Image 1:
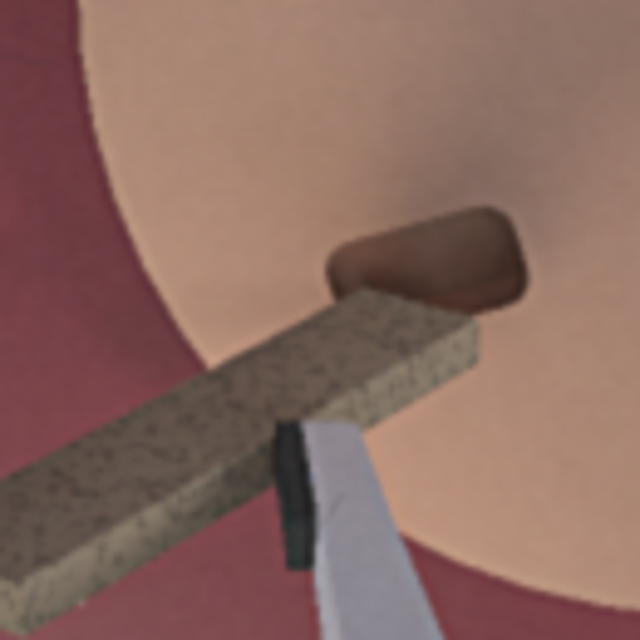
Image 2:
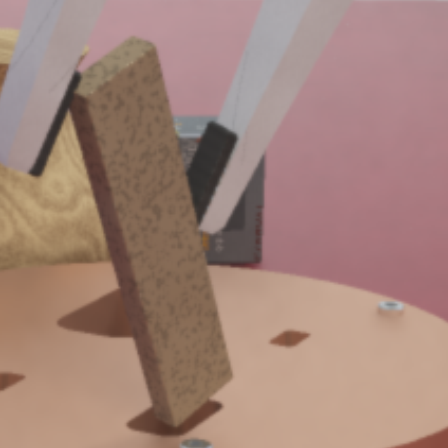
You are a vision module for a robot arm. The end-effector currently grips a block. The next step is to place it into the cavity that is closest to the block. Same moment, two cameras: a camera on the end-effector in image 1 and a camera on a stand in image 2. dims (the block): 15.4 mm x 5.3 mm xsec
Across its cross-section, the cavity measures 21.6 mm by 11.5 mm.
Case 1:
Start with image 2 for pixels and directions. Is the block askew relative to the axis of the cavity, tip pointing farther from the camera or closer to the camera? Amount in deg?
Farther, 22.1 degrees
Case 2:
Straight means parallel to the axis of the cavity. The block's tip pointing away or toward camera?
away
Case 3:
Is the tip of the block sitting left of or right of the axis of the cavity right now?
Right
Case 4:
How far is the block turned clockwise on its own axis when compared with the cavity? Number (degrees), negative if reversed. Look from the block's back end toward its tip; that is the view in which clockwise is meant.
+19.8
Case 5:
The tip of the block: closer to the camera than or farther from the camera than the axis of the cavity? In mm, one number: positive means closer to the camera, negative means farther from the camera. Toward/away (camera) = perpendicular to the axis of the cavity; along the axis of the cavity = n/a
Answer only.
+3
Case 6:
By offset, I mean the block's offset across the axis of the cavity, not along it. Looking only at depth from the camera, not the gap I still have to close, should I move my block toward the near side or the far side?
Toward the far side.
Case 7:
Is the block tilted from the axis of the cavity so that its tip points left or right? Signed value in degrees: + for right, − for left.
+12.3
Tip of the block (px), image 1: (419, 325)
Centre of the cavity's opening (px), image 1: (425, 274)
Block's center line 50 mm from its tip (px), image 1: (88, 511)
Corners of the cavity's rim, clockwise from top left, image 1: (316, 250), (506, 197), (537, 299), (349, 347)
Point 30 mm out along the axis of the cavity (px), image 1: (359, 363)
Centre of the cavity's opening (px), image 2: (175, 415)
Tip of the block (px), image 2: (194, 397)
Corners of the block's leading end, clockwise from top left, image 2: (154, 417), (213, 366), (234, 377), (175, 428)
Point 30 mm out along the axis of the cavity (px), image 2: (178, 247)
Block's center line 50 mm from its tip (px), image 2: (132, 154)
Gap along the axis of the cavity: 4 mm
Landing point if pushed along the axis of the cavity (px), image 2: (194, 421)
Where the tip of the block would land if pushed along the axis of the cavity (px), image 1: (427, 313)
